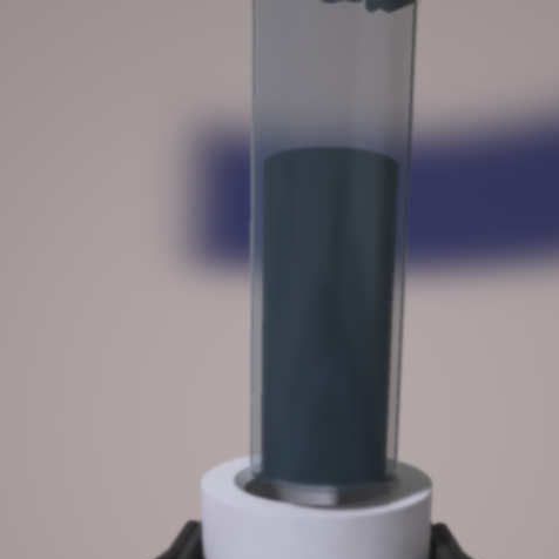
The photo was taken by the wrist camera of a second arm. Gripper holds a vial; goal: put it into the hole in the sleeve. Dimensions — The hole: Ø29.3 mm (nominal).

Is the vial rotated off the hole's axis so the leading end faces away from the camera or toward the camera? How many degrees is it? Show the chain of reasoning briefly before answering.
Leading end at (323, 475)
50 mm back along its center line: (330, 196)
If it were straight, that would be at (326, 194)
The difference has a component of 2.0 px away from the camera
At about 1.02 px/mm, that's 2.0 / 1.02 = 2.0 mm
Its back end leans asin(2.0 / 50) = 2° that way, so its leading end points toward the camera
Final answer: 2° toward

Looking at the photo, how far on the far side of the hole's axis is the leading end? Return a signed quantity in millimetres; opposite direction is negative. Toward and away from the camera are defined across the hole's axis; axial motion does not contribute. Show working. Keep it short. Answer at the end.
Leading end at (323, 475), hole at (317, 477)
Gap along the axis ≈ 2.9 mm
Pushed straight in, it lands at (323, 490)
Its miss has a component of 12.7 px toward the camera
Scale that way ≈ 1.52 px/mm
Offset = 12.7 / 1.52 = 8.4 mm
Final answer: -8.4

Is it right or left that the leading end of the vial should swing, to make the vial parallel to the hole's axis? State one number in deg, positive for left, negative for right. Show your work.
Leading end at (323, 475)
50 mm back along its center line: (330, 196)
If it were straight, that would be at (326, 194)
The difference has a component of 3.5 px right
At about 5.79 px/mm, that's 3.5 / 5.79 = 0.6 mm
Its back end leans asin(0.6 / 50) = 1° that way, so its leading end points left
Final answer: -1
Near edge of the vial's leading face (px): (323, 493)
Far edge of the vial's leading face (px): (323, 461)
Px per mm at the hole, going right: 5.0
